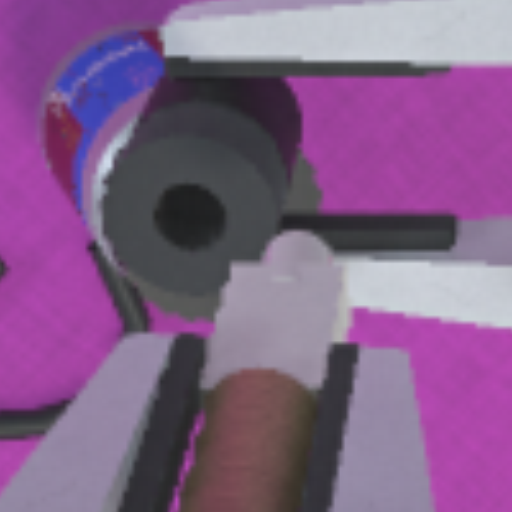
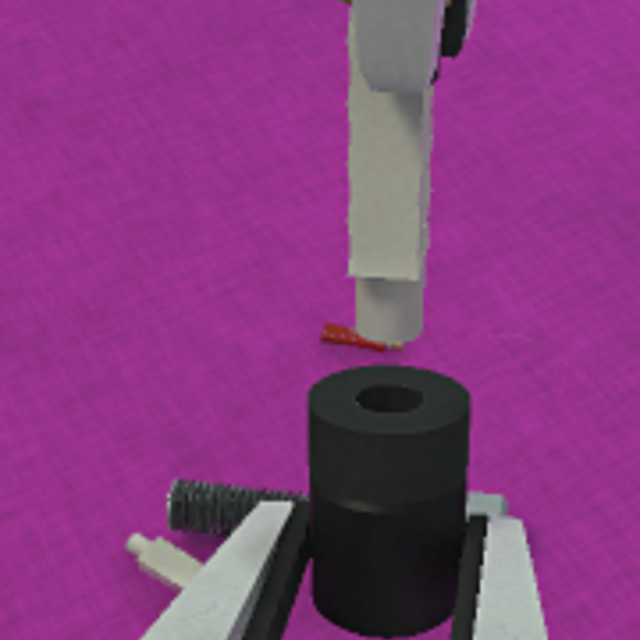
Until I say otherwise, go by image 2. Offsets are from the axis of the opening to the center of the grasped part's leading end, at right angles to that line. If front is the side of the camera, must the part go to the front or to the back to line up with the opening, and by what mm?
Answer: To the back, 11.4 mm.
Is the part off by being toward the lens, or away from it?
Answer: Toward the lens, 11.4 mm.
